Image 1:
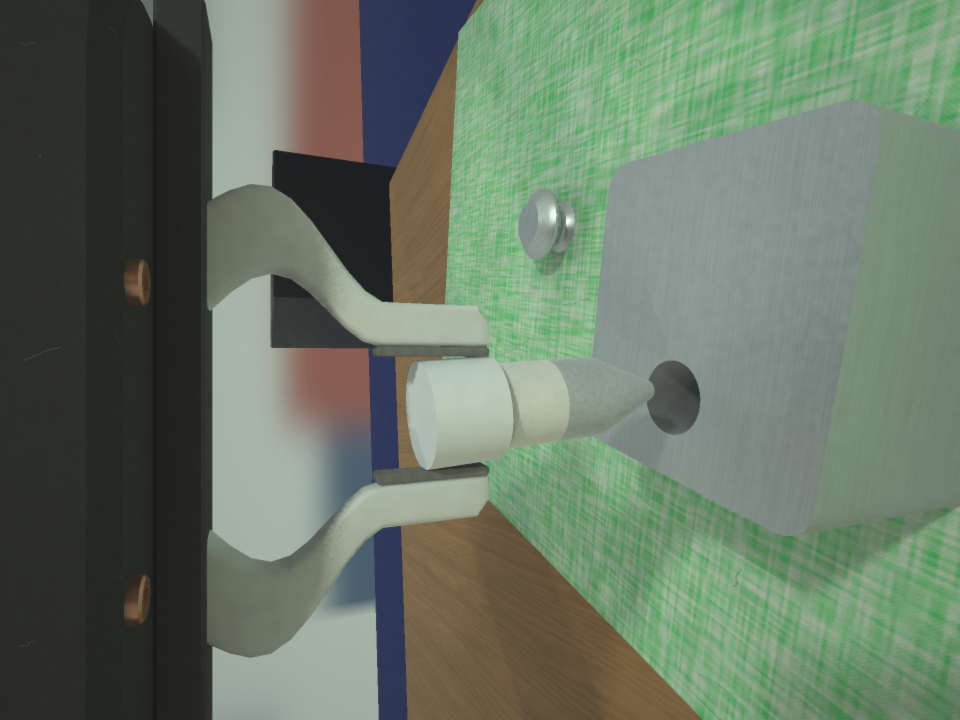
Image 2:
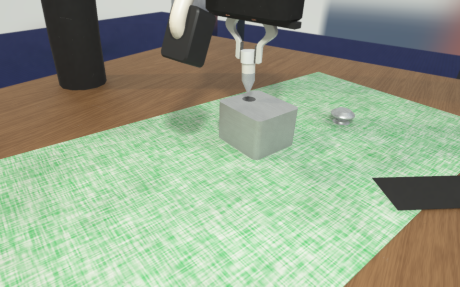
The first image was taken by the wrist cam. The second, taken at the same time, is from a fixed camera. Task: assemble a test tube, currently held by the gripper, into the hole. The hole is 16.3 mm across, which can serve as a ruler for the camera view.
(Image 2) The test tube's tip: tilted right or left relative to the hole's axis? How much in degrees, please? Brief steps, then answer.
Tip at x=248, y=91
30 mm back along its center line: x=248, y=66
If it were straight, that would be at x=249, y=66
The difference has a component of 1.4 px left
At about 0.89 px/mm, that's 1.4 / 0.89 = 1.6 mm
Its tail end leans asin(1.6 / 30) = 3° that way, so its tip points right
Answer: 3° right
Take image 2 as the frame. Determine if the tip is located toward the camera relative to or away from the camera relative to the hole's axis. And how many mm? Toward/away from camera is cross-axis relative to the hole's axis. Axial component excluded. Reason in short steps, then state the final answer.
Image 2: tip at x=248, y=91, hole at x=249, y=98
Image 1: tip at x=647, y=389, hole at x=671, y=397
Let g be the gap along the axis, d the offset away from image 2's camera, and s the offset to the right in image 2
s ≈ -1.6 mm
In image 2 it looks 8.3 mm out along the axis: 0.93 g + 0.38 d = 8.3
In image 1 it looks -1.7 mm across the axis (down is positive): 0.52 d - 0.85 s = -1.7
Solving: g = 11.3 mm, d = -5.9 mm
Answer: 5.9 mm toward
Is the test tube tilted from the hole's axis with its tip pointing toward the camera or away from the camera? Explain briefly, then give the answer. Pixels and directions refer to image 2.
If it were straight, the test tube would be seen about 69° from end-on
It's seen about 72° from end-on
Its tail end leans 72 - 69 = 3° away from the camera, so its tip points toward the camera
Answer: toward
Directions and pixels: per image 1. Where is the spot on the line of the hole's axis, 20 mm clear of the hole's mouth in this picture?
x=594, y=400
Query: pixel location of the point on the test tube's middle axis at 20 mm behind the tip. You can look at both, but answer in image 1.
x=561, y=399
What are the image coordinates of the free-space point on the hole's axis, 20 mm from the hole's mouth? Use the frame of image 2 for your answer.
x=250, y=83
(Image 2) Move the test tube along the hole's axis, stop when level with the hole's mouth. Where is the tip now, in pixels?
x=247, y=100
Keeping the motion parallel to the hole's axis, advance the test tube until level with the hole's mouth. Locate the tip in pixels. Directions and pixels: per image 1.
x=691, y=388
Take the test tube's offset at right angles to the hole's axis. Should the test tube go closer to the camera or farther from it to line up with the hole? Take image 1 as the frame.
Farther
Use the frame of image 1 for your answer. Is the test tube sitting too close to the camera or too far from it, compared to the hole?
Too close
